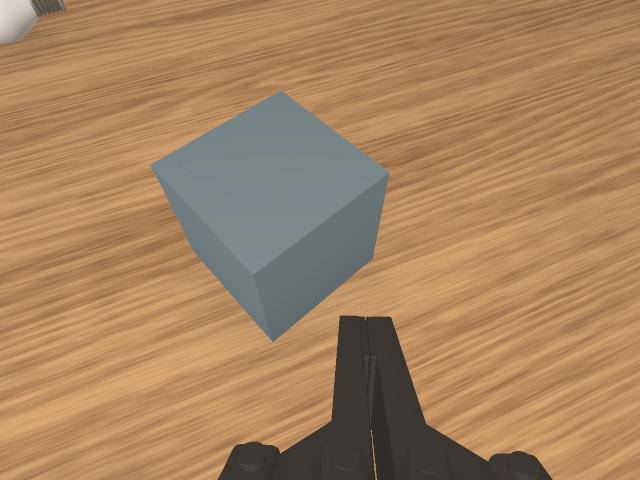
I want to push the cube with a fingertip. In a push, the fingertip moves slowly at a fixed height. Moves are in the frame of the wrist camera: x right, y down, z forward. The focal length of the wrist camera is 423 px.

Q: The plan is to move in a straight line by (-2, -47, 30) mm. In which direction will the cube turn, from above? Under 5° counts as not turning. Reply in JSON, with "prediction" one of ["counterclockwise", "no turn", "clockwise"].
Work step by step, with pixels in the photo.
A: The push goes from (363, 350) to (347, 192).
In the photo, it goes mostly up.
The center of mass is at (276, 218). Projected to the push's height, it's at (271, 183).
The push's line passes right of the center of mass.
Pushing up, right of the center of mass, turns it counterclockwise.
Answer: {"prediction": "counterclockwise"}

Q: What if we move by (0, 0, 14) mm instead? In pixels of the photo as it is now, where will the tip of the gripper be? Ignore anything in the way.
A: (358, 338)

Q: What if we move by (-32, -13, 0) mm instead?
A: (248, 304)

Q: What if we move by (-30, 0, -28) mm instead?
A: (231, 386)

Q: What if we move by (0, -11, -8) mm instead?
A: (366, 315)

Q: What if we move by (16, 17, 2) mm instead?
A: (421, 408)

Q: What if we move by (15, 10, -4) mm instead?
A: (421, 390)

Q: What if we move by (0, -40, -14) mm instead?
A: (369, 201)

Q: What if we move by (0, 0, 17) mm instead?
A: (357, 337)
